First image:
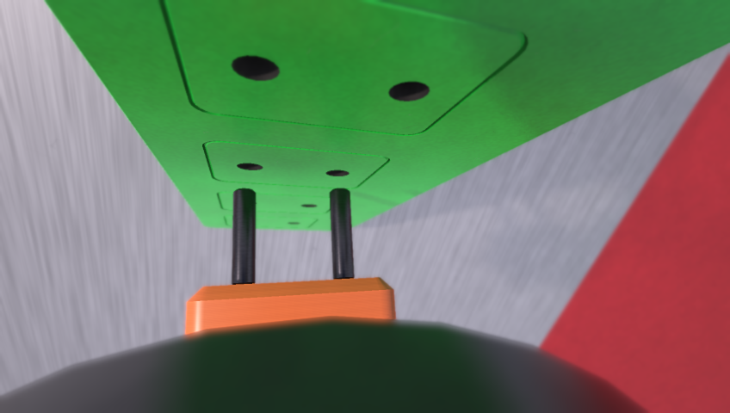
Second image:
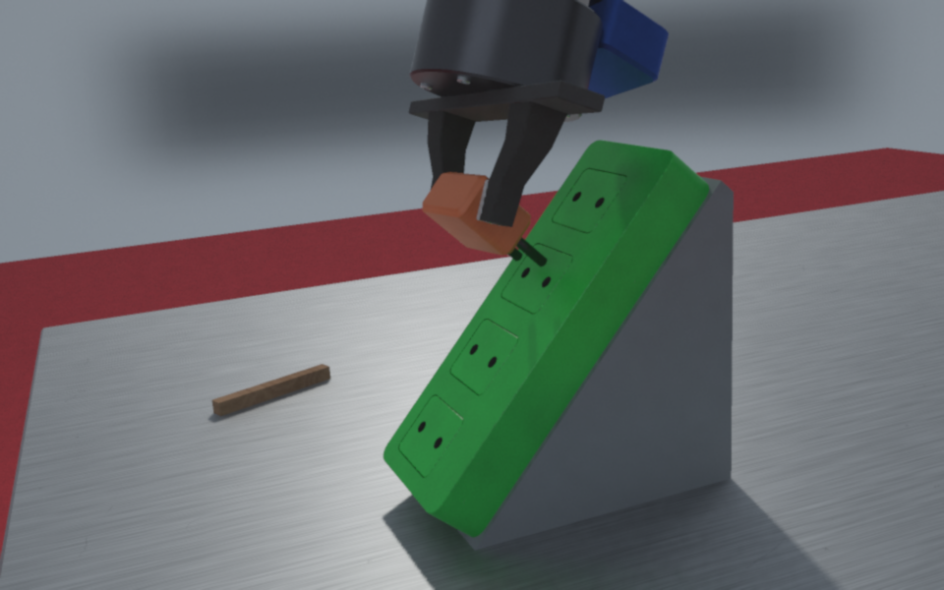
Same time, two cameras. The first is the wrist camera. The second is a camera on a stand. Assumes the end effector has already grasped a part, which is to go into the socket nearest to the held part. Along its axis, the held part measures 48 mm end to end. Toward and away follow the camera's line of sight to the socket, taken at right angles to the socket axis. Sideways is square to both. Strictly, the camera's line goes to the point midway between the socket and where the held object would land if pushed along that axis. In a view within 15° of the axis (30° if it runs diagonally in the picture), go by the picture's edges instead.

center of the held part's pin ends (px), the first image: [293, 190]
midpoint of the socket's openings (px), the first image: [295, 170]
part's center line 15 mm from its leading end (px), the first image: [294, 264]
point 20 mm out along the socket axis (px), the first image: [293, 262]
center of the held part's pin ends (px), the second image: [531, 260]
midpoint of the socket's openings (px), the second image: [535, 277]
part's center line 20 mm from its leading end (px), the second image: [498, 232]
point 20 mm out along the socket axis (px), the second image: [501, 251]
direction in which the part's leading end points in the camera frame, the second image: [0.69, 0.55, 0.47]
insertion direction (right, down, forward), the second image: [0.73, 0.52, 0.45]
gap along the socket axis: 5.7 mm
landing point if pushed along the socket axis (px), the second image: [541, 267]
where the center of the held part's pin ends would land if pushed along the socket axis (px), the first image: [294, 163]

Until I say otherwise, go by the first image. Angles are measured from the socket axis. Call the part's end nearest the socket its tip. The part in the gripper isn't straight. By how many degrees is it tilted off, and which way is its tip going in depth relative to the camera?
2.4°, tip away from the camera

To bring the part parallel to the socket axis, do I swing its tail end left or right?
left

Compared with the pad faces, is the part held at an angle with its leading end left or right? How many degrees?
2.7° left

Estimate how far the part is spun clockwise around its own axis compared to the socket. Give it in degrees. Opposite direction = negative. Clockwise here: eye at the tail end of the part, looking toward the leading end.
-6.3

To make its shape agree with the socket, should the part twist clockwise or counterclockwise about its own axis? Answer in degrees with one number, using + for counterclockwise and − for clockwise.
-6.3

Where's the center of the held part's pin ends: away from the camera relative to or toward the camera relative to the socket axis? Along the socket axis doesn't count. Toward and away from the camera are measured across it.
toward

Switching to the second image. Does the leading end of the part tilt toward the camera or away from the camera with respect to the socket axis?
away
